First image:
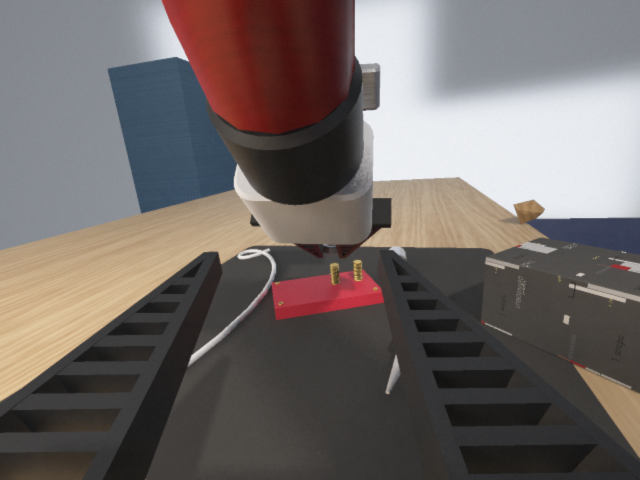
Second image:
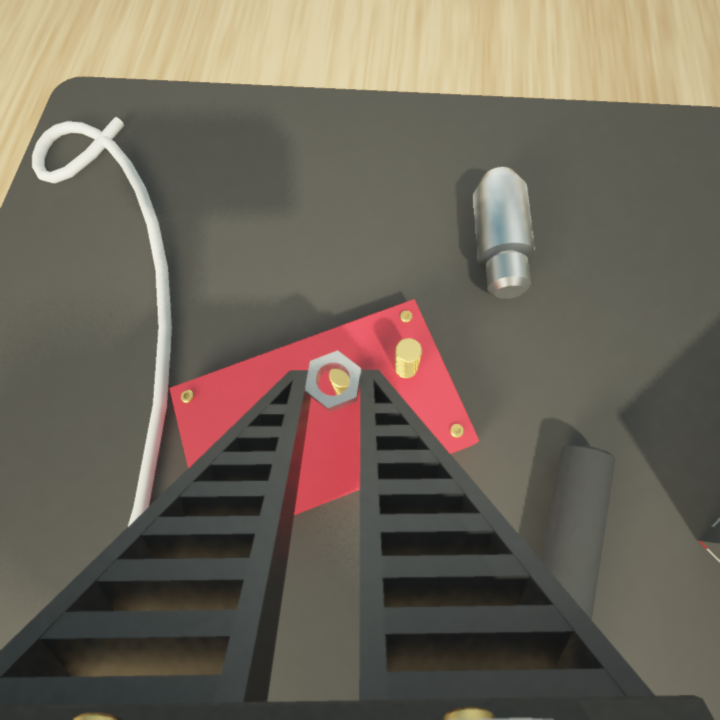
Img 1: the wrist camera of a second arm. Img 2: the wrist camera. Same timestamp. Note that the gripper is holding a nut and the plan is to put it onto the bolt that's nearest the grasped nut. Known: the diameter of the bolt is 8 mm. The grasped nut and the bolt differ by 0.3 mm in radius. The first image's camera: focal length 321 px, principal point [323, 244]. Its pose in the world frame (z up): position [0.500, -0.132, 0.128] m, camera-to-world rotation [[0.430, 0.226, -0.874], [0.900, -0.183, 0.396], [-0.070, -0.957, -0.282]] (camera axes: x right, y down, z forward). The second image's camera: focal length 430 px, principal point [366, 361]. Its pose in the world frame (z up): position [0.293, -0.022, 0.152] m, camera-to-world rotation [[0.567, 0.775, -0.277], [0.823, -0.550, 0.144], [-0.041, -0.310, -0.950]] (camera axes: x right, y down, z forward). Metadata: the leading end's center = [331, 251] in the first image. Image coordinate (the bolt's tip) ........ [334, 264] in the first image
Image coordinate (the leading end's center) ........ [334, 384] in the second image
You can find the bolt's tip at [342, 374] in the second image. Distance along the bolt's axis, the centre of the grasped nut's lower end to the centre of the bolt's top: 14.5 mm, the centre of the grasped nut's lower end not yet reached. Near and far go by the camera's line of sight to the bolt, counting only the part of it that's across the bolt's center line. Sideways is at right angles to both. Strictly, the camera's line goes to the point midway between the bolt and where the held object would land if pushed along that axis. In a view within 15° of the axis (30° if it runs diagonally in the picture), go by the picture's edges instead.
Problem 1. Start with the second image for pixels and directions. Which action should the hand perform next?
Tilt the nut's back end 3.5° farther from the camera, pivoting on its leading end. Shift the nut 2.9 mm right and 6.4 mm farther from the camera. Then guide it straight on.
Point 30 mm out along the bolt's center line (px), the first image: [332, 232]
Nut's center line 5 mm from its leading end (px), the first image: [331, 246]
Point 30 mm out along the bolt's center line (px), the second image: [329, 338]
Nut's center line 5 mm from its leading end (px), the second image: [333, 380]
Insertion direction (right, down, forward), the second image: [0.04, 0.31, 0.95]
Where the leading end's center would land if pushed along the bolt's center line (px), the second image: [340, 397]
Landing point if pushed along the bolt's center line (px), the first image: [332, 267]
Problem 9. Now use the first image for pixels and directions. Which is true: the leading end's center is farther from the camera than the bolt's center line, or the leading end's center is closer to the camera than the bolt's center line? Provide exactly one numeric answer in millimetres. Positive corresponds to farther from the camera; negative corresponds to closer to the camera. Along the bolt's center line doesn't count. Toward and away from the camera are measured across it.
-6.8
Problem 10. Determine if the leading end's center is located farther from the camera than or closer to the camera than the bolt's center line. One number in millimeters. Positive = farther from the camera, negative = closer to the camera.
-6.8
